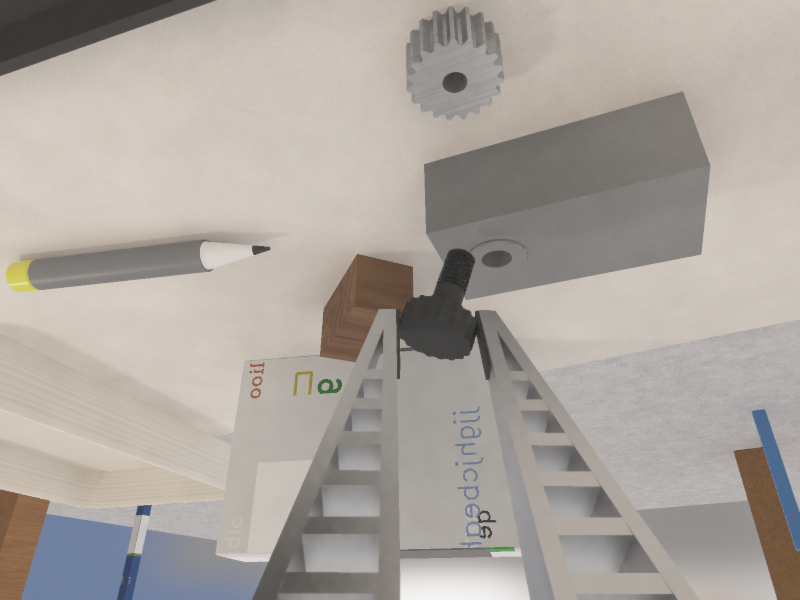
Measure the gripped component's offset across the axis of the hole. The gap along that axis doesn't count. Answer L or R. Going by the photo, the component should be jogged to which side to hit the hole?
R

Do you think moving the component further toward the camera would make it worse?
Yes

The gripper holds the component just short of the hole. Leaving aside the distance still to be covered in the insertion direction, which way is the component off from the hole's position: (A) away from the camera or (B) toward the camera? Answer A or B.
B

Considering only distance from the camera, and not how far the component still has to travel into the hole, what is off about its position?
It is too close to the camera

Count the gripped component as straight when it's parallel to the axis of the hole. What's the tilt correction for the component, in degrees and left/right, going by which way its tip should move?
18° left

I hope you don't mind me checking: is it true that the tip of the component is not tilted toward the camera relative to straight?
Yes

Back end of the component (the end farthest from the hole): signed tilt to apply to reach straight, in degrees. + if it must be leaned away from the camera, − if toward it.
5°
